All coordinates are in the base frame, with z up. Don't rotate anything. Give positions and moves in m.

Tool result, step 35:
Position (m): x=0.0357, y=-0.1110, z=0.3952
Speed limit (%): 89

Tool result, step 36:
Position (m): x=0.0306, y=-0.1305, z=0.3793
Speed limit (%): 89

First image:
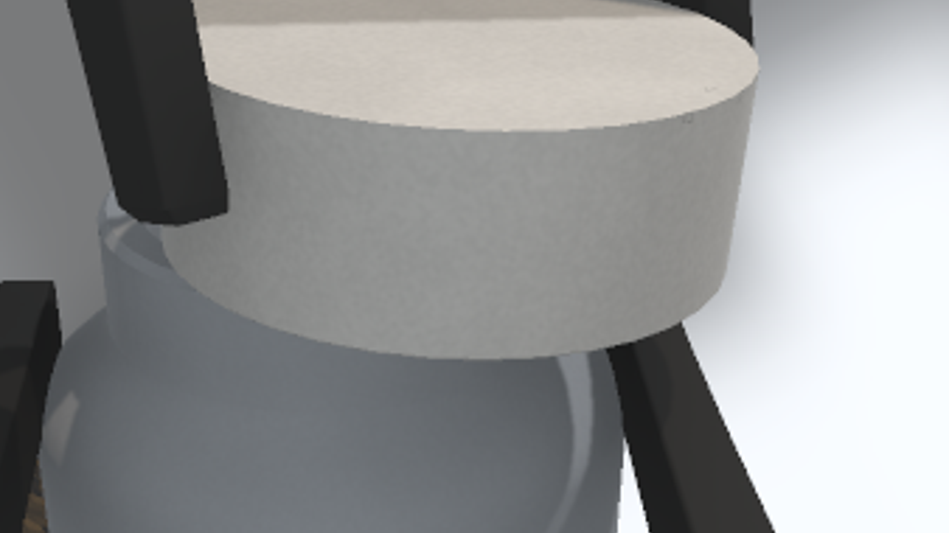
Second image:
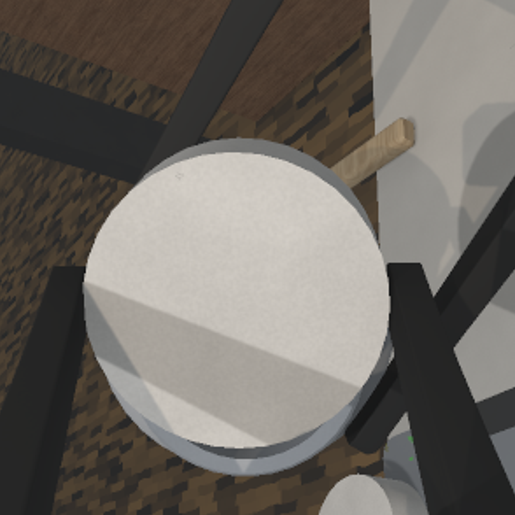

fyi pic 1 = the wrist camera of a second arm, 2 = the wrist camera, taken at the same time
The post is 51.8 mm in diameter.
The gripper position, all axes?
x=0.0306, y=-0.1305, z=0.3793

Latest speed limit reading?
89%

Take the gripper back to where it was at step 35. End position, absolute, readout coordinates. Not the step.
x=0.0357, y=-0.1110, z=0.3952
